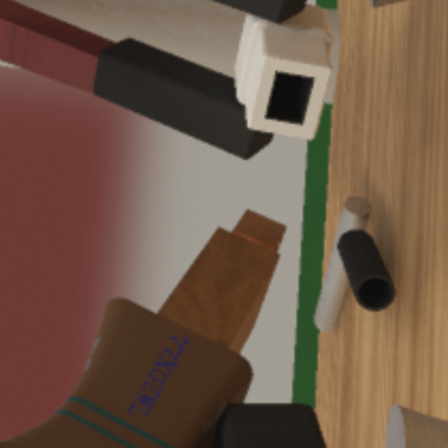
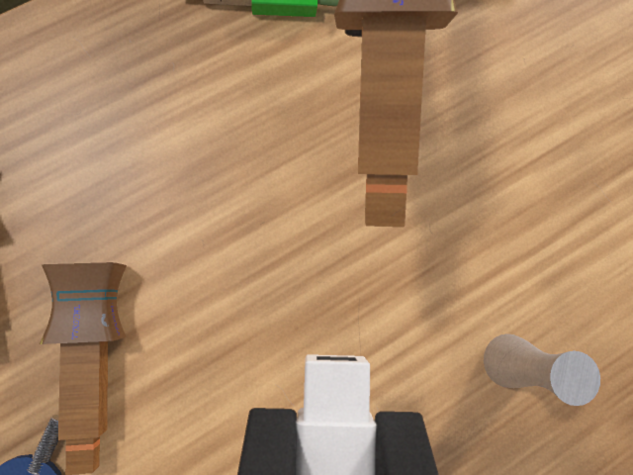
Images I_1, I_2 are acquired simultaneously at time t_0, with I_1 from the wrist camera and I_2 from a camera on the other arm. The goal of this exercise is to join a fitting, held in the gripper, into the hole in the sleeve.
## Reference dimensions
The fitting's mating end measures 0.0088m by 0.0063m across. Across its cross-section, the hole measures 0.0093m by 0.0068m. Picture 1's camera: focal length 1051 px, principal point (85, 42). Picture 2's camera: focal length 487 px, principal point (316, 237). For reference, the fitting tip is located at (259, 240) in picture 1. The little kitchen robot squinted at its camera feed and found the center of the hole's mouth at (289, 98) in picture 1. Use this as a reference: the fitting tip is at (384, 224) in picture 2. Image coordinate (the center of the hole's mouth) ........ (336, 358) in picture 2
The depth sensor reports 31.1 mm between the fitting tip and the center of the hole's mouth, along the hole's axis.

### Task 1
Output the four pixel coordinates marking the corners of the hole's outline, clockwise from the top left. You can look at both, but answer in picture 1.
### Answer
(275, 70), (315, 77), (303, 125), (264, 118)
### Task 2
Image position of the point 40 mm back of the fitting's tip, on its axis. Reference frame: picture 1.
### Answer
(165, 392)
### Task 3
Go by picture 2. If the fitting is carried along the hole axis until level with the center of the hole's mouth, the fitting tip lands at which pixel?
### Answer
(382, 362)
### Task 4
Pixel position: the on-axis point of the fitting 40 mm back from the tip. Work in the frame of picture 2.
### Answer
(392, 38)
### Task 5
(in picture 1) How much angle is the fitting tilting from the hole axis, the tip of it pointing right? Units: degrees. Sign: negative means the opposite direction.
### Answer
17.5
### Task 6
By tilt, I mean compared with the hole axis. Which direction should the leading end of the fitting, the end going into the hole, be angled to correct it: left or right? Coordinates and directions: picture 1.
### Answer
left
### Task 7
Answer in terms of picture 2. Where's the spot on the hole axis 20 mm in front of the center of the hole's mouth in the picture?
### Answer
(338, 272)
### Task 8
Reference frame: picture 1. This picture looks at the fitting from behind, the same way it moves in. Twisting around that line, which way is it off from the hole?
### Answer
Clockwise.
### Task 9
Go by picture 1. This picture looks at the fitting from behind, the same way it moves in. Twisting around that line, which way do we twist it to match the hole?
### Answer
Counterclockwise.
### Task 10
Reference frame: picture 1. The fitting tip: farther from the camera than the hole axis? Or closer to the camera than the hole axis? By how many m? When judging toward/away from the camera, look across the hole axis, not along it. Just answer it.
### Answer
Farther, 0.008 m
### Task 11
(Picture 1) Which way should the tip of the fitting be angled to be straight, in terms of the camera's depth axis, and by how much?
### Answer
Toward the camera, 7.2°
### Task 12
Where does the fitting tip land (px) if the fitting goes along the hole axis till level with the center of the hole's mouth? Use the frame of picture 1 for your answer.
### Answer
(251, 144)
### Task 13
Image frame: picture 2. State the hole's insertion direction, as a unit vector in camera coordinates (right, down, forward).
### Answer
[-0.03, 0.99, -0.11]
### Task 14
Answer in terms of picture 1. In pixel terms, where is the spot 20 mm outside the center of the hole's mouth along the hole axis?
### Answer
(298, 152)
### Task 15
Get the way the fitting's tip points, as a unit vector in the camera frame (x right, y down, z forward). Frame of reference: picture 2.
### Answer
[-0.01, 0.98, 0.21]
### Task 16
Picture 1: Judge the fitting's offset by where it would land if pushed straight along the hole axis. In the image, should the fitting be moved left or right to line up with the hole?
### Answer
Right
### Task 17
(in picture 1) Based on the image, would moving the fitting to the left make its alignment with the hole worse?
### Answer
Yes
